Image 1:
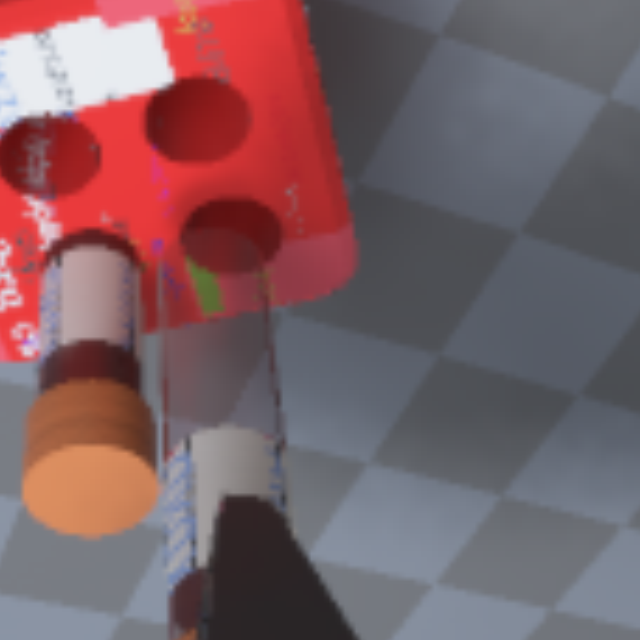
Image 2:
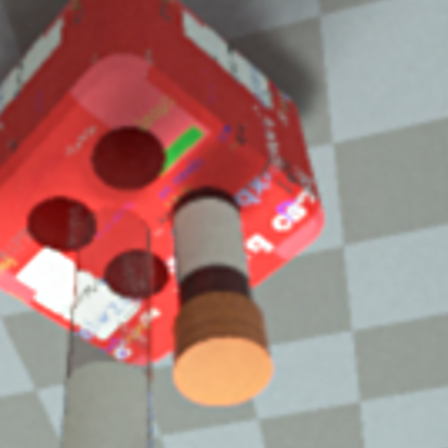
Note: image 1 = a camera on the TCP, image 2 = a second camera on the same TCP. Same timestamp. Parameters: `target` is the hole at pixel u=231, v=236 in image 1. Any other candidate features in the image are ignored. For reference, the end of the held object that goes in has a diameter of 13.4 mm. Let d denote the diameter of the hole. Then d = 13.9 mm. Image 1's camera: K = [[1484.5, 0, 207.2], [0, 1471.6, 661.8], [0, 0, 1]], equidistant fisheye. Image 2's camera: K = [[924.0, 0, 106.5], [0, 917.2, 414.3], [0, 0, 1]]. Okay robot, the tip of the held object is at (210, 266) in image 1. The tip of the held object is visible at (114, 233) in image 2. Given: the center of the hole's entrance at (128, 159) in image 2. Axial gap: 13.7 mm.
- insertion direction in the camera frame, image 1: [-0.05, -0.81, 0.58]
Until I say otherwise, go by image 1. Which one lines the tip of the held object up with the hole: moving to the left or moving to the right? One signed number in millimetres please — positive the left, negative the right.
-3.1
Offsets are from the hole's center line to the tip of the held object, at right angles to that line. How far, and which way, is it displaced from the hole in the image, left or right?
3.1 mm left
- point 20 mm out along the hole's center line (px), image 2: (130, 226)
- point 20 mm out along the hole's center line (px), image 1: (241, 333)
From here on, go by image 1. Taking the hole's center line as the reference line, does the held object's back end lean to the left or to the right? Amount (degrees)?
0°
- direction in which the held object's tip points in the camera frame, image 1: [-0.04, -0.79, 0.61]
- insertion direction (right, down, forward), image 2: [0.00, -0.75, 0.66]
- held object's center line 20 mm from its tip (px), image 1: (218, 368)
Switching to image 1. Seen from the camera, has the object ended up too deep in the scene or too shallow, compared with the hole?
Too shallow
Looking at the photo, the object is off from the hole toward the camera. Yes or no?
Yes
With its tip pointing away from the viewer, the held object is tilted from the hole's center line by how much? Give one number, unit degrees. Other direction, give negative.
2
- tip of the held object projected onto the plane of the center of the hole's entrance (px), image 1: (205, 202)
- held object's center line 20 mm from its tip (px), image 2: (111, 312)
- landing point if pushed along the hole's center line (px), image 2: (113, 188)
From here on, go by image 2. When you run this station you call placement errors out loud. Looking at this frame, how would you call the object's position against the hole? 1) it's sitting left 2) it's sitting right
1
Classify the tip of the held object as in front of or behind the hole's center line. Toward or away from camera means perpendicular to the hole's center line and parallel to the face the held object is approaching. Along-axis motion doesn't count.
behind
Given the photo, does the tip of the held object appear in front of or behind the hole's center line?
behind
